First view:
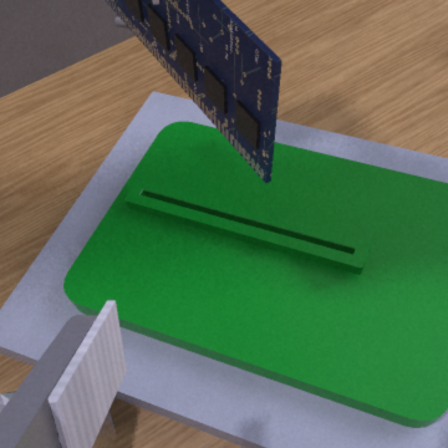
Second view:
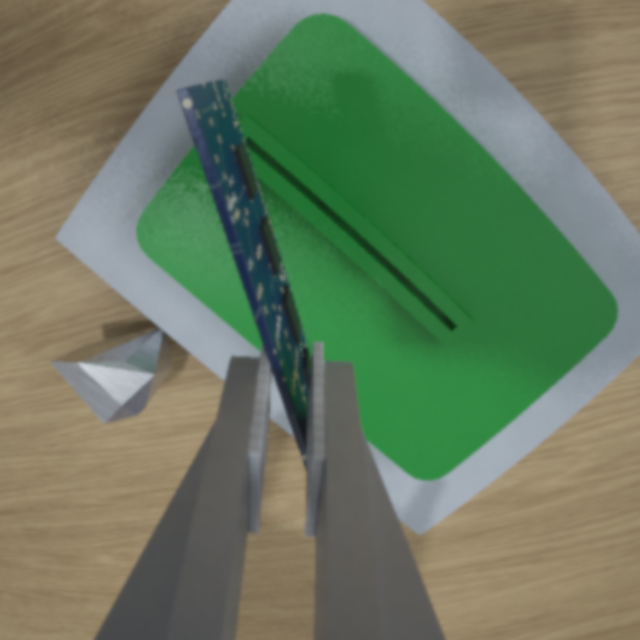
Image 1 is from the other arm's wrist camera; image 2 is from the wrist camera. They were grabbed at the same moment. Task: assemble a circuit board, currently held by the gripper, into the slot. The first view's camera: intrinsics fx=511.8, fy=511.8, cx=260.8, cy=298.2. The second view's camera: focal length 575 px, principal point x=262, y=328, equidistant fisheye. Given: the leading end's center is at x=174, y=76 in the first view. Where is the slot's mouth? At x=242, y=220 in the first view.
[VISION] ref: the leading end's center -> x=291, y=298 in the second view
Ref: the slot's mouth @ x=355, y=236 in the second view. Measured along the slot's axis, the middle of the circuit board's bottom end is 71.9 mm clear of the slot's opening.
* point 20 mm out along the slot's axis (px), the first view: x=237, y=187
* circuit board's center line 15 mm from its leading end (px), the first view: x=167, y=28
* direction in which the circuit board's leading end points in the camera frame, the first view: [-0.04, 0.45, 0.89]
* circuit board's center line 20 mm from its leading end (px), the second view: x=288, y=343
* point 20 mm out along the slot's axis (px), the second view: x=355, y=251
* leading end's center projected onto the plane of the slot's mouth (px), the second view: x=313, y=227
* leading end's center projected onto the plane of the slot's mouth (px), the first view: x=209, y=225
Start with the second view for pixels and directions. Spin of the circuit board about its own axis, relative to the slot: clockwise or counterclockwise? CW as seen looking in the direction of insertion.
clockwise
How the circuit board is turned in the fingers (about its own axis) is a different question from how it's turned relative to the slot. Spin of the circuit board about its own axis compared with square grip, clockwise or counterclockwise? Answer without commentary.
counterclockwise
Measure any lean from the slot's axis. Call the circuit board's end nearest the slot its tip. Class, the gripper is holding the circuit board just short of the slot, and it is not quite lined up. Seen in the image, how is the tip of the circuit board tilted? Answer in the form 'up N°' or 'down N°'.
up 4°
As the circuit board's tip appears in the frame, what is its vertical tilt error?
Tip tilted up
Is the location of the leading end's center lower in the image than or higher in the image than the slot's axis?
higher
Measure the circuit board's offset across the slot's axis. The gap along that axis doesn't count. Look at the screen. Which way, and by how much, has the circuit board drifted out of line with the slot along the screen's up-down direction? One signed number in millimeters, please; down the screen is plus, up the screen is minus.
-2 mm
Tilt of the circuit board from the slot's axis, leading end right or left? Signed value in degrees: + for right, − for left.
-5
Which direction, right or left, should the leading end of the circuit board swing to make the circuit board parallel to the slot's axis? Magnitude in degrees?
right, 5 degrees
